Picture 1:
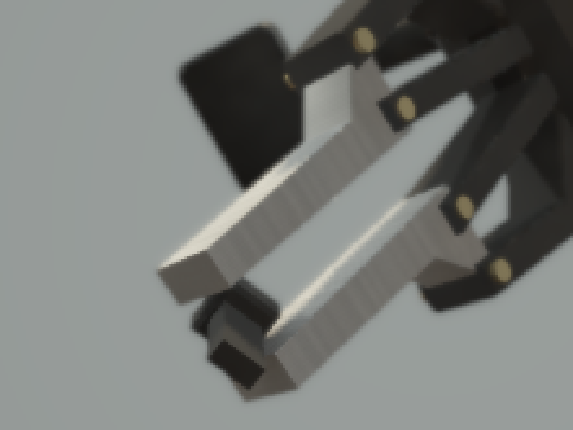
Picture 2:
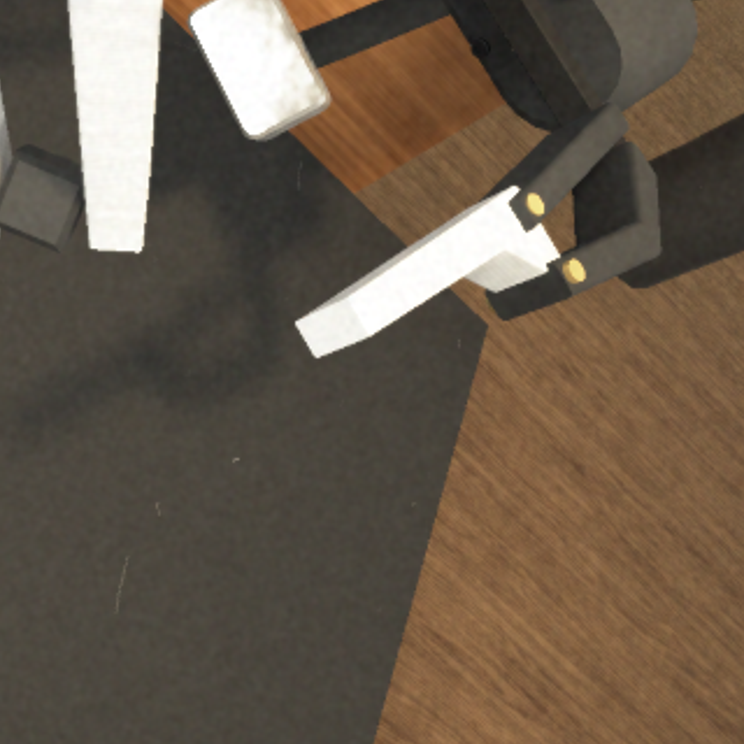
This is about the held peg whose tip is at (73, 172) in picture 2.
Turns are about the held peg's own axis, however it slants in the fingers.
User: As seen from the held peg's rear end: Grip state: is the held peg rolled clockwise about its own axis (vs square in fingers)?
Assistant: yes
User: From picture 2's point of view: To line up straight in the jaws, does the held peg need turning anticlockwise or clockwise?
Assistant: anticlockwise
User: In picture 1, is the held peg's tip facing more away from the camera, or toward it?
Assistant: toward
